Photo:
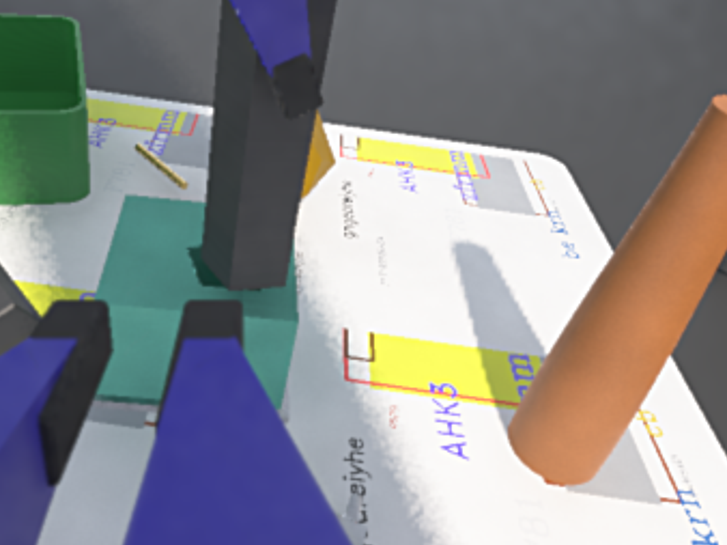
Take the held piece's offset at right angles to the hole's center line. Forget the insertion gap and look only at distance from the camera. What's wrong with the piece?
Too close to the camera.
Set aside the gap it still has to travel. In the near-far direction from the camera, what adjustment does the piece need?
Move it farther from the camera.
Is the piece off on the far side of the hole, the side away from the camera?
No
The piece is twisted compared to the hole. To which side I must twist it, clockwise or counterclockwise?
Clockwise
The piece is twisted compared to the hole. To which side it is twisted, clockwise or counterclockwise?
Counterclockwise
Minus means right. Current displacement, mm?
-5 mm
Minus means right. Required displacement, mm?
5 mm
